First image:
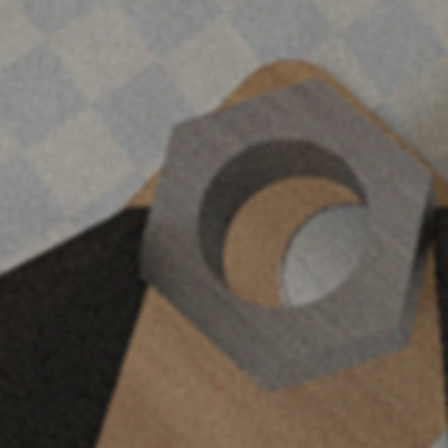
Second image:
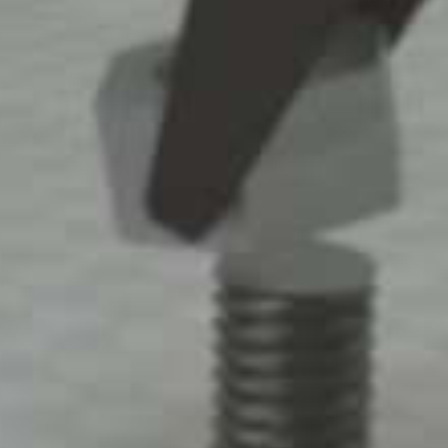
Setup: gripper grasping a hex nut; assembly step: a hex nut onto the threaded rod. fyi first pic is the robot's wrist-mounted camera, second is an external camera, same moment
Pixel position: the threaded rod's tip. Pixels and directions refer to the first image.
(351, 272)

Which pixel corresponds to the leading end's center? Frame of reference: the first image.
(302, 253)

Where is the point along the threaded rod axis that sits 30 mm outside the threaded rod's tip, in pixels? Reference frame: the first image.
(362, 246)

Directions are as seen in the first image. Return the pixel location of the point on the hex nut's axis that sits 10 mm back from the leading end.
(288, 230)

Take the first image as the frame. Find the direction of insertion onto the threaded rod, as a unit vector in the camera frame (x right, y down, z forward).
[-0.05, 0.15, 0.99]

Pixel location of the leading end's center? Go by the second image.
(263, 197)

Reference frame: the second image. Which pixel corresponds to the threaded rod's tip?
(295, 259)

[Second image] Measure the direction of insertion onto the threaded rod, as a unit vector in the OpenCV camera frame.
[0.00, 0.97, 0.25]

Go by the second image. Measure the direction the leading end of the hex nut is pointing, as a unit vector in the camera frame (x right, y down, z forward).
[0.19, 0.94, 0.30]

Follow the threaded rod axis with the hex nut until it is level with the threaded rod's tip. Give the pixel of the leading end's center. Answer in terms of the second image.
(261, 272)

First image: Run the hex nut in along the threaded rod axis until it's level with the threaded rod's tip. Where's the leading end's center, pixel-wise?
(302, 260)

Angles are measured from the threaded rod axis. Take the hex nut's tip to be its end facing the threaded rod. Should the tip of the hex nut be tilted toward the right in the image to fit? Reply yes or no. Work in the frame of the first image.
no

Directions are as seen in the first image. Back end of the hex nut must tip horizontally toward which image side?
Right

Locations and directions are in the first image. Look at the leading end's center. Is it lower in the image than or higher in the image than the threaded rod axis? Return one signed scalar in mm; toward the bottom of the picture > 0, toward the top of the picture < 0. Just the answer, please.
-1.4

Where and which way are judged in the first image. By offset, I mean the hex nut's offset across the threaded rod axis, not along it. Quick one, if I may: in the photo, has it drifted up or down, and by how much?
Up, 1.4 mm

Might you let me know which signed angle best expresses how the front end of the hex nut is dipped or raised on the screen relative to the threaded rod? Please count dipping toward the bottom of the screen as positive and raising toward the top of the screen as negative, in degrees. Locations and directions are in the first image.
+8°

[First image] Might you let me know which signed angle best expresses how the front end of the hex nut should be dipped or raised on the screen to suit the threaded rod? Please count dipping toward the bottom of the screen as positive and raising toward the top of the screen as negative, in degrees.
-8°

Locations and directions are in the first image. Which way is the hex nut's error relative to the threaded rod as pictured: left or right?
Left

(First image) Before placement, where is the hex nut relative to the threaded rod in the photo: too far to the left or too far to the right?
It's too far to the left.
